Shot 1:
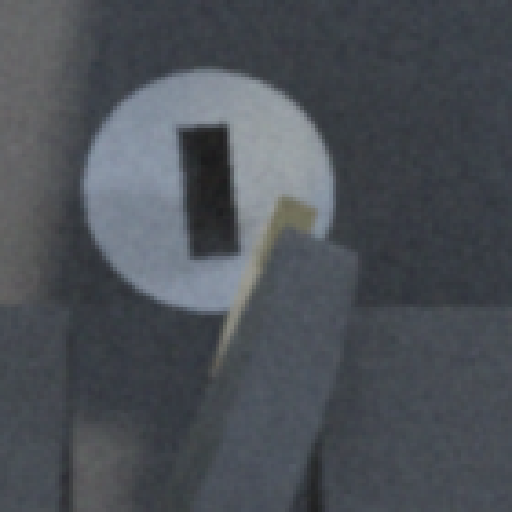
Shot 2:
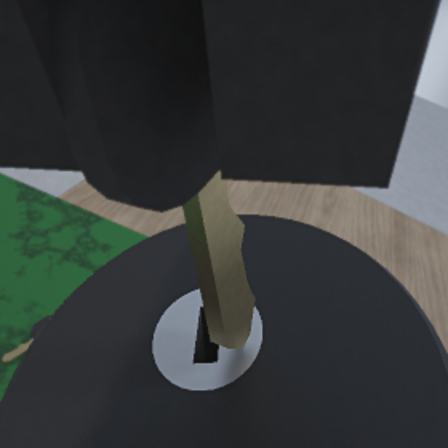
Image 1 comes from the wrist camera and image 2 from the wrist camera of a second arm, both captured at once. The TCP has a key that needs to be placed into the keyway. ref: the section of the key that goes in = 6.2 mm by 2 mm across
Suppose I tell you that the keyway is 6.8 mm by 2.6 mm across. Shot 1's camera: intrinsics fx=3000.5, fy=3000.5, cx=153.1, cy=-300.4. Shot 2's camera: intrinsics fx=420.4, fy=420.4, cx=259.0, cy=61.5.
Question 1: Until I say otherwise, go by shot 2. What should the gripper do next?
Swing the key's tail end 4.3° right, pivoting on its tip. Roll it 27.1° counterclockwise, as seen from its tail end. Move the key 3 mm left and 2 mm away from the camera. Then guide it straight in.
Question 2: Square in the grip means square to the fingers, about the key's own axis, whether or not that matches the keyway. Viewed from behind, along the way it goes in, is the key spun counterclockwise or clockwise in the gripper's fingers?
clockwise
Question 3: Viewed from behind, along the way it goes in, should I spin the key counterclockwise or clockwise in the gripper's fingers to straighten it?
counterclockwise
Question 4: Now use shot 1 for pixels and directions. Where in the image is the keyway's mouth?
(208, 191)
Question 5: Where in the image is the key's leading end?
(282, 231)
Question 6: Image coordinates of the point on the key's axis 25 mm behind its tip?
(226, 449)
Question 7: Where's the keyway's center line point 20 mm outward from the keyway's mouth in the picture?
(189, 344)
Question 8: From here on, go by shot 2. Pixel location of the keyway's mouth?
(208, 332)
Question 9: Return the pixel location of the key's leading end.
(238, 338)
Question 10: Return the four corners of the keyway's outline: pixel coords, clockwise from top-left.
(200, 306), (222, 305), (217, 362), (192, 364)
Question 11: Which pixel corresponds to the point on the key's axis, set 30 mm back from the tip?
(192, 81)
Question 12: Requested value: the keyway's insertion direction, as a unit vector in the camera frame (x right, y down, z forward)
[0.03, 0.94, 0.33]
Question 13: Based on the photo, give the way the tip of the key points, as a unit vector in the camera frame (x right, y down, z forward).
[0.11, 0.93, 0.34]
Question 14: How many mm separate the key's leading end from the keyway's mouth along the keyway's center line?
1 mm
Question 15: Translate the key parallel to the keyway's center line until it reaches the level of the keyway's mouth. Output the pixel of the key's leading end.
(238, 347)
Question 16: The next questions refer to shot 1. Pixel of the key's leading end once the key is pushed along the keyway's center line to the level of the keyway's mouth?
(282, 222)
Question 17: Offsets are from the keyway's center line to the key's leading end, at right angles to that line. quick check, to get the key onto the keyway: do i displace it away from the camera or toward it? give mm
toward the camera, 1 mm
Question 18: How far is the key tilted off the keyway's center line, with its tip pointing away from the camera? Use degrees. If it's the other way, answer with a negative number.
-1.3
